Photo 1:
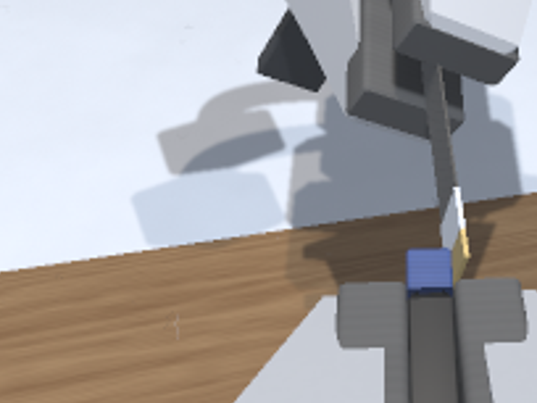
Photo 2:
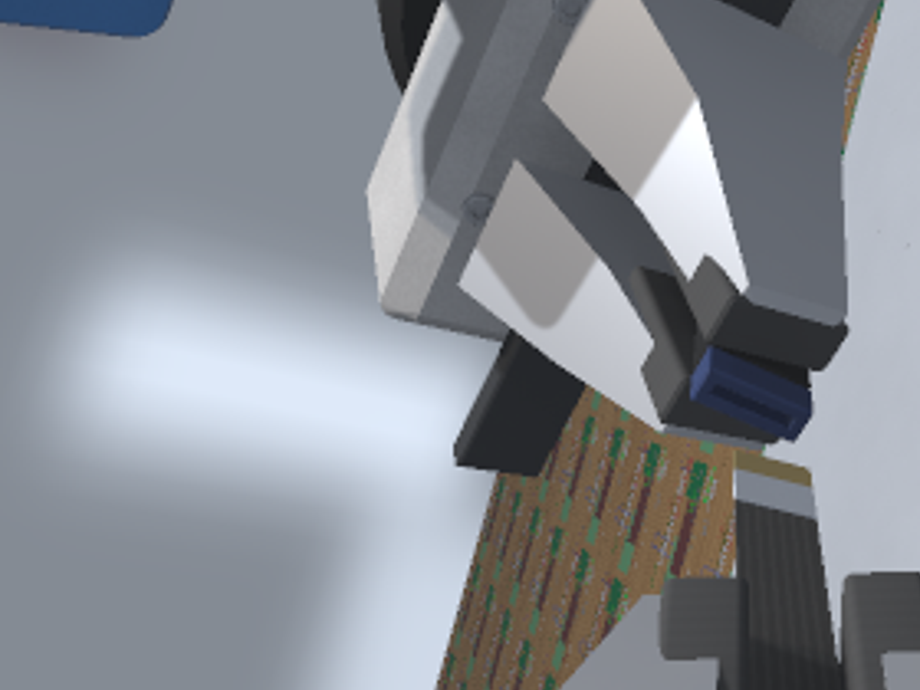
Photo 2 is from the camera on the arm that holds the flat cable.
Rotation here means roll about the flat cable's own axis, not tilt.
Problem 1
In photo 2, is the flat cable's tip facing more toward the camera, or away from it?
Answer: Away
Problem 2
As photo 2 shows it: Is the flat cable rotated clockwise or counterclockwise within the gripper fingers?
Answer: Clockwise
